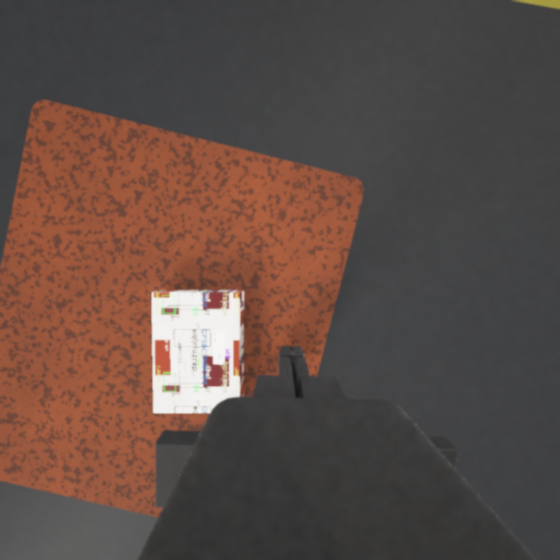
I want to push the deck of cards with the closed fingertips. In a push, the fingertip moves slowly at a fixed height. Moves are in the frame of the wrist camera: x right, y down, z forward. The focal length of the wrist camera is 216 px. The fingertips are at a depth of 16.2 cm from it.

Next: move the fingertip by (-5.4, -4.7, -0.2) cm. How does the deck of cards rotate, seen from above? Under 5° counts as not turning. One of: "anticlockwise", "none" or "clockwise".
anticlockwise
